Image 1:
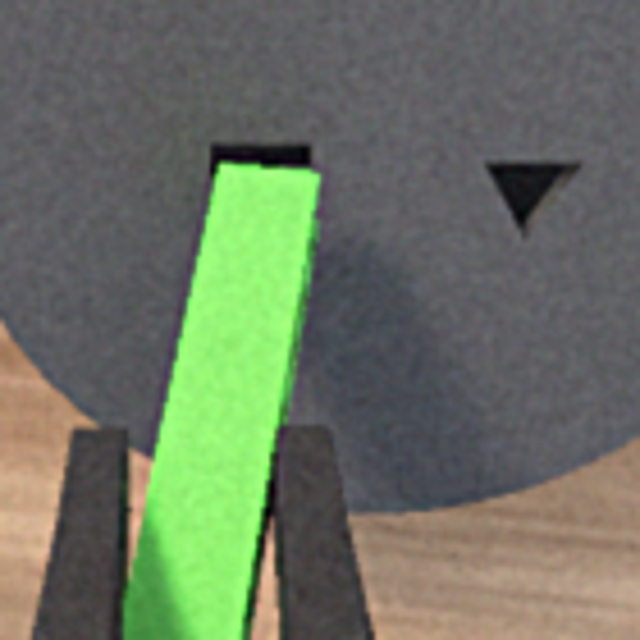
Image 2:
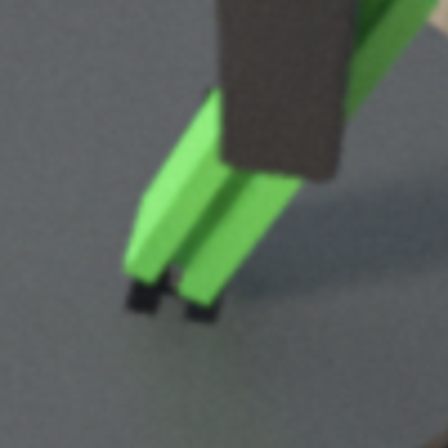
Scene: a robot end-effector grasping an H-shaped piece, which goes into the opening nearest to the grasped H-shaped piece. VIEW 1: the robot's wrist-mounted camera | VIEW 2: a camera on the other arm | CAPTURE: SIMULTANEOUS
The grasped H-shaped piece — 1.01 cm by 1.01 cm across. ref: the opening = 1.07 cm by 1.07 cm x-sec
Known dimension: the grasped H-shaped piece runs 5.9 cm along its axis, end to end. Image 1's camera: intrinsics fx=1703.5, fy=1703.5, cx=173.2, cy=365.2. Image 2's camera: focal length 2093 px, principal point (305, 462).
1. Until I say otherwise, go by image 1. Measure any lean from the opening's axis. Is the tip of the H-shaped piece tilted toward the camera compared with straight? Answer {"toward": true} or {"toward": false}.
{"toward": true}
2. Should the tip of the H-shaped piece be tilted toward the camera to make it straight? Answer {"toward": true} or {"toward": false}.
{"toward": false}
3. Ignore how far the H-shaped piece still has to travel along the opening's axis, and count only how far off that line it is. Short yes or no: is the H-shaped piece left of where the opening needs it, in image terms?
No
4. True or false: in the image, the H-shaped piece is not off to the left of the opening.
True
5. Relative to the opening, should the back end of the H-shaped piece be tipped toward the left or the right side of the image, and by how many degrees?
Toward the right side, 11.6 degrees
